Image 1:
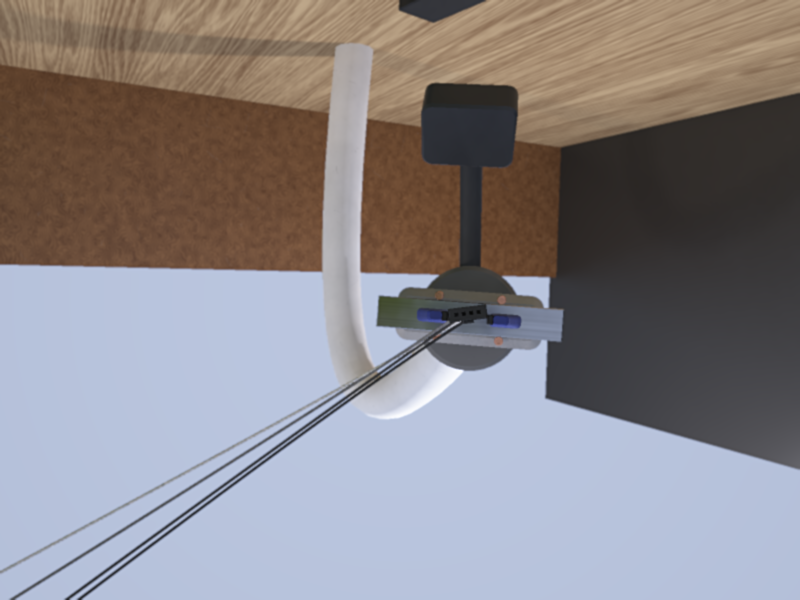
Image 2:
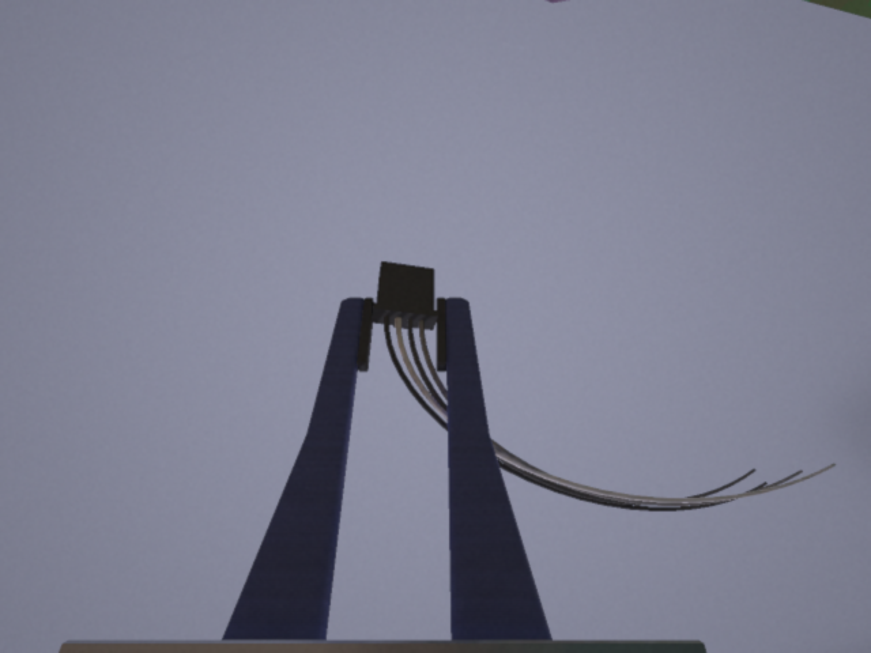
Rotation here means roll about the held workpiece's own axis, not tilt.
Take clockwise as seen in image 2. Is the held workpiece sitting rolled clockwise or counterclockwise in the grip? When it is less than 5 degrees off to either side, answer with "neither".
Clockwise
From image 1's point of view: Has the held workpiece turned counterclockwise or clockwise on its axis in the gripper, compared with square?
Counterclockwise
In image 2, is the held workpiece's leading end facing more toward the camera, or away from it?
Away
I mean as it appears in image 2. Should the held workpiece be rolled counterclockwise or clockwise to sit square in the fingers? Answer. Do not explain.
Counterclockwise
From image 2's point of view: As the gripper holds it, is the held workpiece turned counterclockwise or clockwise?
Clockwise
